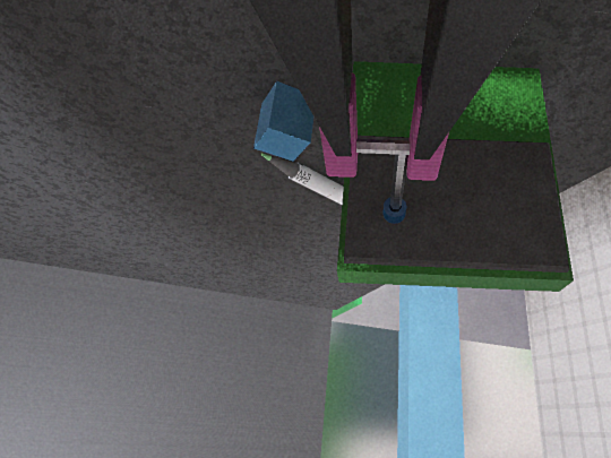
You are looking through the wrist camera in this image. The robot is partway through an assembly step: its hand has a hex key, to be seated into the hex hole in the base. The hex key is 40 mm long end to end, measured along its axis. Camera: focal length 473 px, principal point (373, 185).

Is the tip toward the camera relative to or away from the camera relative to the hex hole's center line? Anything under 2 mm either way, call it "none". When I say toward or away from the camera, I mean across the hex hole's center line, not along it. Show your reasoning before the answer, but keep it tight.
Tip at (395, 204), hex hole at (395, 206)
Gap along the axis ≈ 1.1 mm
Pushed straight in, it lands at (395, 206)
Its miss has a component of 0.2 px away from the camera
Scale that way ≈ 2.51 px/mm
Offset = 0.2 / 2.51 = 0.1 mm
Final answer: none

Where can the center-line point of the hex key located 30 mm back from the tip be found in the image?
(400, 161)

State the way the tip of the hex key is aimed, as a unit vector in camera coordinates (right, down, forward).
[-0.01, 0.47, 0.88]

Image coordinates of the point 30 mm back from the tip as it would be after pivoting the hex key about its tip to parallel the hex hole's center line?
(400, 161)

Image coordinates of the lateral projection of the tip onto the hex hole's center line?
(395, 205)
